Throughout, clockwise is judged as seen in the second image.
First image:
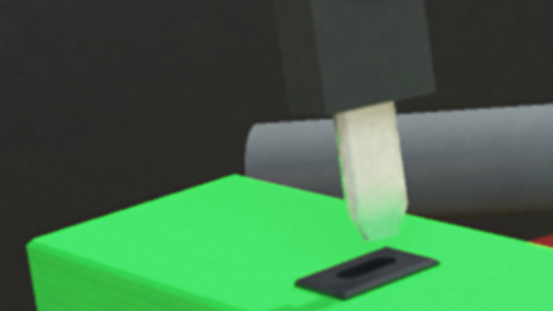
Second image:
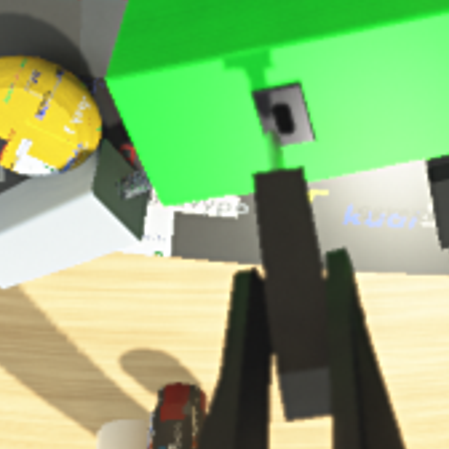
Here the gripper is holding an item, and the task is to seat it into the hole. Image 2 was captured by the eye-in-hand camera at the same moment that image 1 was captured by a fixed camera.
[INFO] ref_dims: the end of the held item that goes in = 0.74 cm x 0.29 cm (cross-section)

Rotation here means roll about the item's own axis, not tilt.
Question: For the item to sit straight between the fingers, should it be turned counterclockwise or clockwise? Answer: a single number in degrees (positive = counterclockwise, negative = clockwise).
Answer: +12
